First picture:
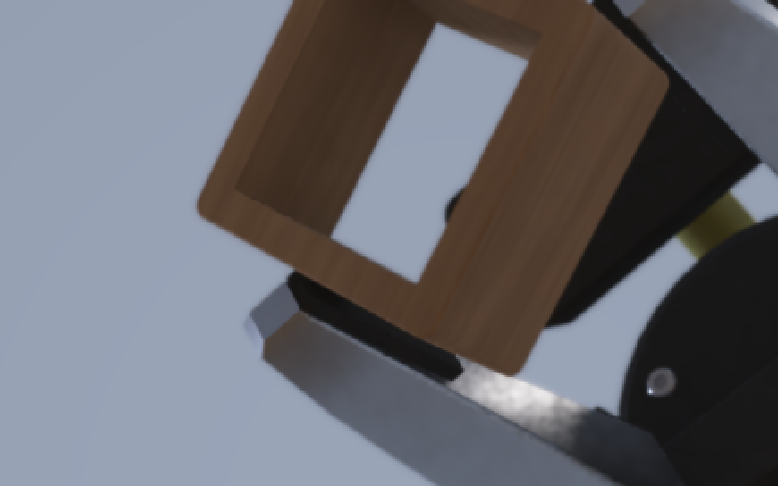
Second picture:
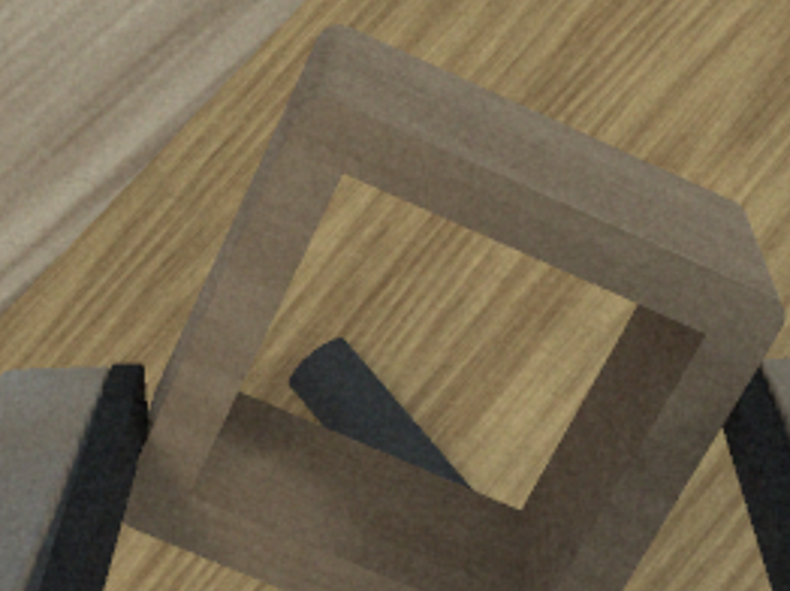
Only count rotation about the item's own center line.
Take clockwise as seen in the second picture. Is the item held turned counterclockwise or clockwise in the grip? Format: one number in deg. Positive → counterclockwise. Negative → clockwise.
-26.0
